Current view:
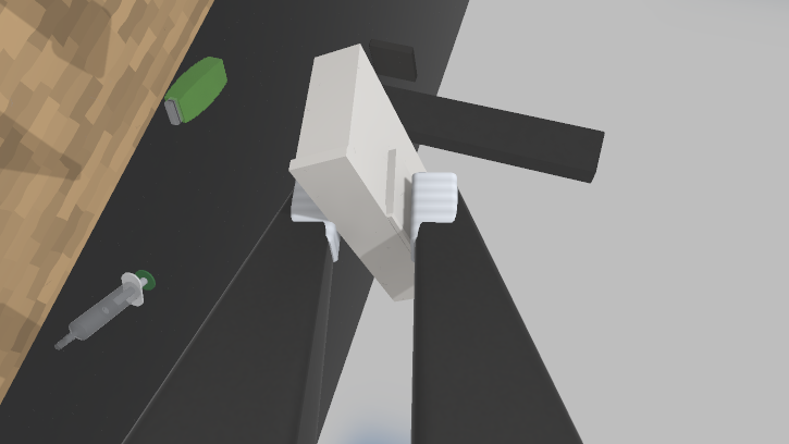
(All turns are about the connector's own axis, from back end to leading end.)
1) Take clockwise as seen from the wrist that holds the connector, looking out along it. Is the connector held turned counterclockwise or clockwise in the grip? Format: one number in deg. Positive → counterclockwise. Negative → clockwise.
19.6
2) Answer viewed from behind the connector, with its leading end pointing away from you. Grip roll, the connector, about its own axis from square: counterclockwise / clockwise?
Counterclockwise
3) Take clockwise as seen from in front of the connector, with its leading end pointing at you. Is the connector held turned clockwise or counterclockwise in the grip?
Clockwise
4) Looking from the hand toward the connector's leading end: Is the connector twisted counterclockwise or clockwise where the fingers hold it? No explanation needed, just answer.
Counterclockwise
